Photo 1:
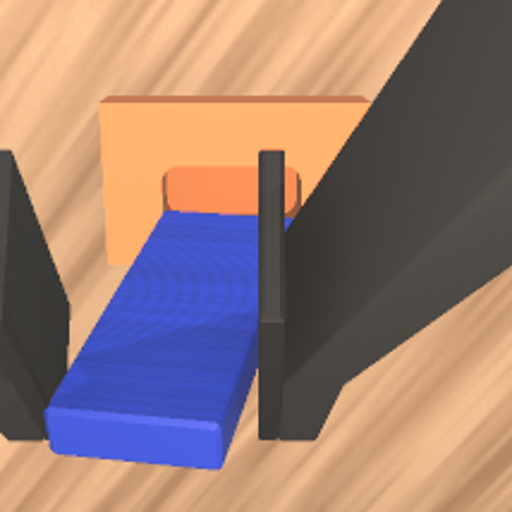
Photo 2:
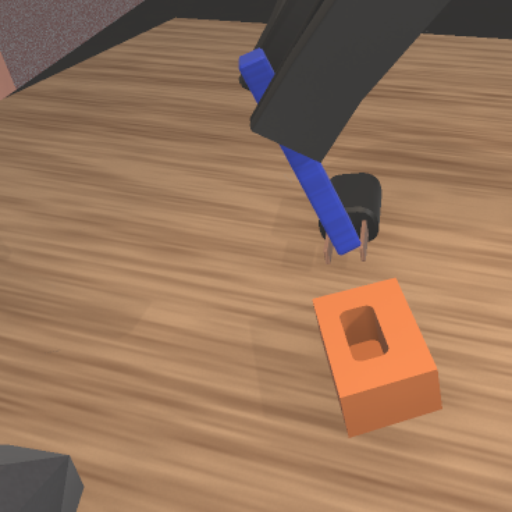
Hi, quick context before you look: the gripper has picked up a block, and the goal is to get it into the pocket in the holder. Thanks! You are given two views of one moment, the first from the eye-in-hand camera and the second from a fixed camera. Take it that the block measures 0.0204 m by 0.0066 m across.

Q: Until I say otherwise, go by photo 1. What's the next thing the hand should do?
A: Tilt the block's rear end 12.0° right and 14.6° up in the image, pivoting on its leading end. Then slide it straight in.
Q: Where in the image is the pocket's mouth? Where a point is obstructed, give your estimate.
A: (231, 197)
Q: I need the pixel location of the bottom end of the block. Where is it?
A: (230, 233)
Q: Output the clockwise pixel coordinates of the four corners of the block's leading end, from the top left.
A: (166, 212), (294, 220), (294, 254), (169, 245)
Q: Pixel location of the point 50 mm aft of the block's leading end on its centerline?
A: (139, 425)
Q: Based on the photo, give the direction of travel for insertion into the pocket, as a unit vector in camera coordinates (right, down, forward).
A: [-0.02, -0.42, 0.91]
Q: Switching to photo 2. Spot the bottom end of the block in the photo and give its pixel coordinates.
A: (345, 238)
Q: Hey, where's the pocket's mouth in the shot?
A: (363, 332)
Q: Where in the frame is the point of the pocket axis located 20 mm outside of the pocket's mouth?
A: (353, 277)
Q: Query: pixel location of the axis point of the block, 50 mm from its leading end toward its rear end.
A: (256, 68)
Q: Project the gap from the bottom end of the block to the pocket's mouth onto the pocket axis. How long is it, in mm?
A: 33.2 mm
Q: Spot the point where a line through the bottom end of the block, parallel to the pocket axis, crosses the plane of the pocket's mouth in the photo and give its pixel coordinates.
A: (363, 331)
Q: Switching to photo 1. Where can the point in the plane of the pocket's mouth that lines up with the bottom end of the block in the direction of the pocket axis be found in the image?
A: (231, 197)
